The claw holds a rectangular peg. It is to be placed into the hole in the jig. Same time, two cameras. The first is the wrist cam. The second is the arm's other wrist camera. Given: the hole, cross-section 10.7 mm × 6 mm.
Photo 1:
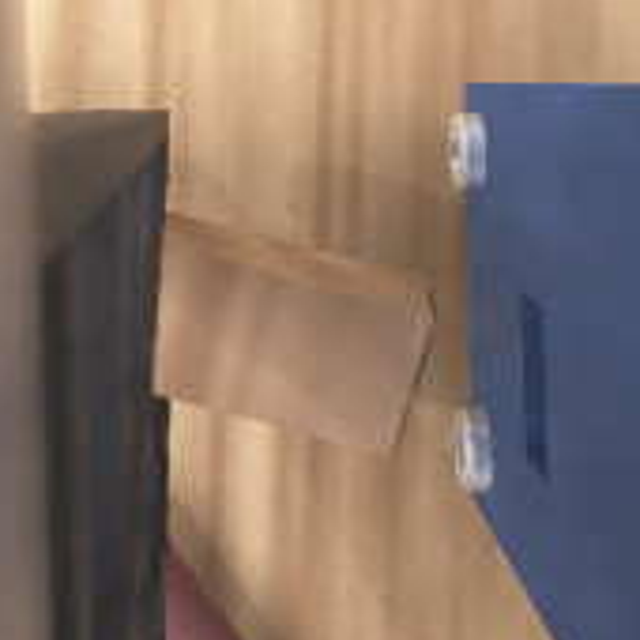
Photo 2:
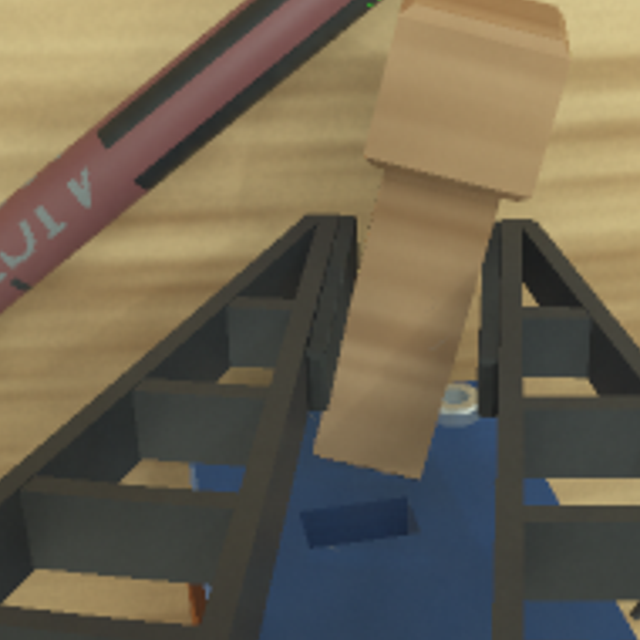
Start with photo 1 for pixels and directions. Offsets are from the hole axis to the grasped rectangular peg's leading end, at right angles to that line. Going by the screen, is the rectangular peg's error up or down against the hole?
The error is up on the screen.

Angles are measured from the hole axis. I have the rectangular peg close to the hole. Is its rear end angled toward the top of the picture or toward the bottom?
Top
